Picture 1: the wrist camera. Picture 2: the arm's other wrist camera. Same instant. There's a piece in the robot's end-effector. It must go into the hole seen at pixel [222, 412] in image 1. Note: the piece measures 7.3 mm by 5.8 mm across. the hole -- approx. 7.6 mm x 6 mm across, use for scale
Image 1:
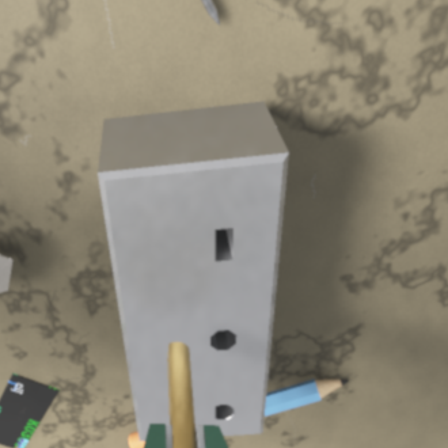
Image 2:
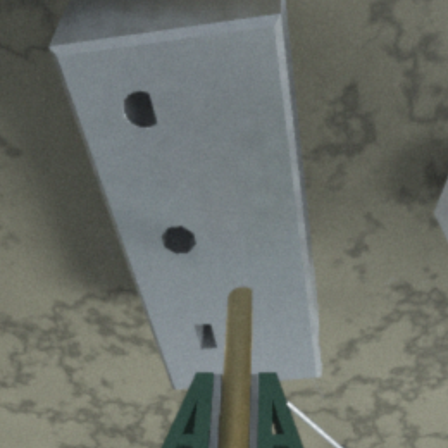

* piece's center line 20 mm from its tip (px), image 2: [241, 359]
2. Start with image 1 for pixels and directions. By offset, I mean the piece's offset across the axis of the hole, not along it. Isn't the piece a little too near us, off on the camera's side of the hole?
Yes
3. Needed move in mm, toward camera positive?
-41.0 mm
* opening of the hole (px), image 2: [142, 110]
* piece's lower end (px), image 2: [243, 300]
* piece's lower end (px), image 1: [175, 351]
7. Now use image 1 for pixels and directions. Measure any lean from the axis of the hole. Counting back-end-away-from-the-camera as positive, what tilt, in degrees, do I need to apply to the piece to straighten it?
-4 degrees
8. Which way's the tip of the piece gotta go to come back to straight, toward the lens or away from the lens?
Away
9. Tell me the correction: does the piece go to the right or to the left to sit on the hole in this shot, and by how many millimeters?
To the right, 11.5 millimeters
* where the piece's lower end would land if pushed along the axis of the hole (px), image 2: [244, 263]
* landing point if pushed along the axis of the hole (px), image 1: [173, 321]
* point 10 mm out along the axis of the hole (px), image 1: [225, 435]
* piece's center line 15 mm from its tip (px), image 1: [178, 394]
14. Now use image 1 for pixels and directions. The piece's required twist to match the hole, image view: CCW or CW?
CCW
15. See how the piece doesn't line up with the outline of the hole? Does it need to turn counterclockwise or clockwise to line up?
counterclockwise
